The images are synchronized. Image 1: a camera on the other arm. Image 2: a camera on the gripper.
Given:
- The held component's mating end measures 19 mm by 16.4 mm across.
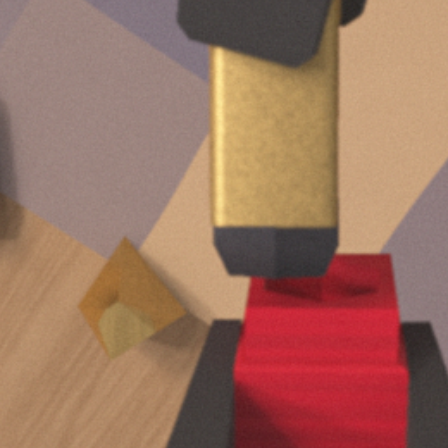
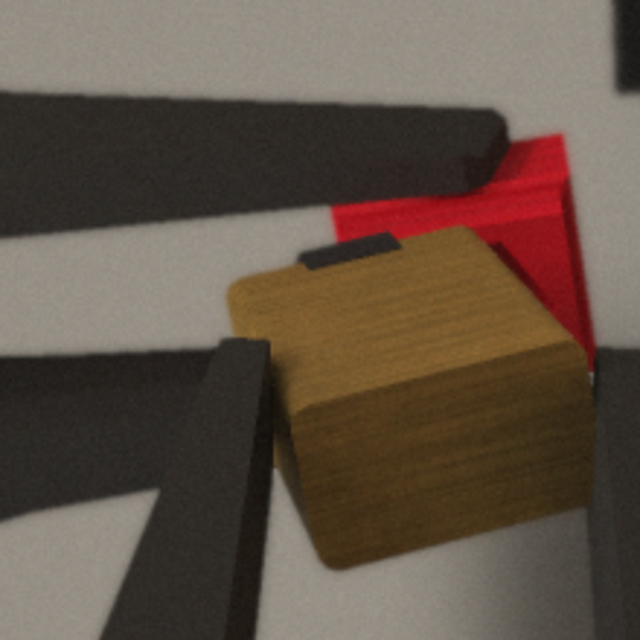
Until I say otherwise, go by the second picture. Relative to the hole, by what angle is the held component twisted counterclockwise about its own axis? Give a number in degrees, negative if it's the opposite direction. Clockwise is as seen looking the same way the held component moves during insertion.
0

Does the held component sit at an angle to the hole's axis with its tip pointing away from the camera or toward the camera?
Away

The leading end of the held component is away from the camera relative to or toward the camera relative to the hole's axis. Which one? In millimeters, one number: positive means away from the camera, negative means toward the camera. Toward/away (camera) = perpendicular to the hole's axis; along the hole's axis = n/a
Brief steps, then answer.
The second picture: tip at (349, 303), hole at (468, 321)
The first picture: tip at (277, 273), hole at (322, 278)
Let g be the gap along the axis, d the offset away from the second picture's camera, and s the offset to the right in the second picture
s ≈ -12.6 mm
In the second picture it looks -2.2 mm out along the axis: 0.37 g + 0.93 d + 0.07 s = -2.2
In the first picture it looks 0.6 mm out along the axis: 0.94 g - 0.07 d + 0.33 s = 0.6
Solving: g = 4.8 mm, d = -3.3 mm
Answer: -3.3

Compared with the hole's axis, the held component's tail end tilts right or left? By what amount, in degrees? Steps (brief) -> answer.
Tip at (349, 303)
30 mm back along its center line: (417, 404)
If it were straight, that would be at (335, 423)
The difference has a component of 80.8 px right
At about 10.95 px/mm, that's 80.8 / 10.95 = 7.4 mm
Its tail end leans asin(7.4 / 30) = 14° that way, so its tip points left
Answer: Right, 14°

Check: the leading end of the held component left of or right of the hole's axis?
Left

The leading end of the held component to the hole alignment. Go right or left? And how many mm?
Right, 12.6 mm
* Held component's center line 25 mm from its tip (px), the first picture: (278, 84)
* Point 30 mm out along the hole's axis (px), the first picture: (324, 70)
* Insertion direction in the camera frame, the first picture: [-0.02, 0.92, 0.38]
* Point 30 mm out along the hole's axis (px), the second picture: (471, 440)
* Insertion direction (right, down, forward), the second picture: [0.00, -0.40, 0.91]
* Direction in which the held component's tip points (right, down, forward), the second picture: [-0.25, -0.35, 0.90]
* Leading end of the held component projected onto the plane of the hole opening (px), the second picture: (351, 286)
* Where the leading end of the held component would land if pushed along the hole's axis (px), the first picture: (277, 307)
